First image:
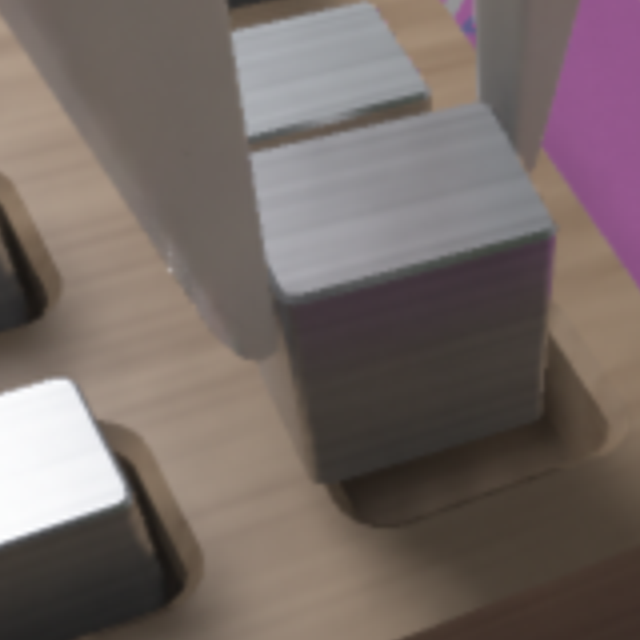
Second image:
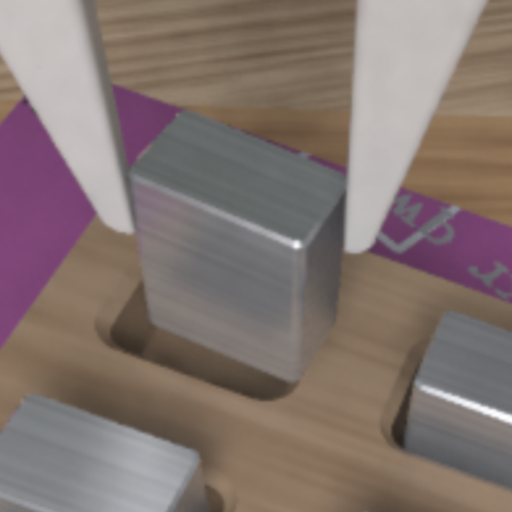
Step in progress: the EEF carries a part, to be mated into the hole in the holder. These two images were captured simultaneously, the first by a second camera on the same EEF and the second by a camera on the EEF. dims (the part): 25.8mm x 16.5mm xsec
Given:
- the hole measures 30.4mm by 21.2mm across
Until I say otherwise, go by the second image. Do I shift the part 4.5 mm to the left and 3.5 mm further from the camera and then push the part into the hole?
No. Swing the part's rear end 3 degrees to the left and 3 degrees nearer to the camera, pivoting on its lower end. Turn it 3 degrees anticlockwise, as seen from its rear end. Then make that move, and push it straight in.
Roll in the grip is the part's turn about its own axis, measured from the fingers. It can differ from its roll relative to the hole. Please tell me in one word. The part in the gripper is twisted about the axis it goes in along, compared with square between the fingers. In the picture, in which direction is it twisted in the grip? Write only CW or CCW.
CW
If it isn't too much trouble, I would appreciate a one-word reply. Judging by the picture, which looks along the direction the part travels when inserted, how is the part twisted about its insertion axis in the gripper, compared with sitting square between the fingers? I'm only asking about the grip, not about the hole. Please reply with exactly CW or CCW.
CW
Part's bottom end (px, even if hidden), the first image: (402, 393)
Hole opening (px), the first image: (455, 402)
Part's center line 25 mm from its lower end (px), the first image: (390, 209)
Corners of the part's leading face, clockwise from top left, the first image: (262, 368), (481, 307), (539, 418), (317, 486)
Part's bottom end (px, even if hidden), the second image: (244, 321)
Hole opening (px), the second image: (216, 317)
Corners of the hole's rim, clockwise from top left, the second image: (157, 243), (326, 303), (278, 397), (98, 332)
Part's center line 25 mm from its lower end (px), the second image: (241, 184)
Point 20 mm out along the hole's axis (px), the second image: (203, 218)
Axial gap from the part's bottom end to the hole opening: 2.8 mm
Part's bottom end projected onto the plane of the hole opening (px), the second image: (245, 333)
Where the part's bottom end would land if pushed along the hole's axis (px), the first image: (403, 412)
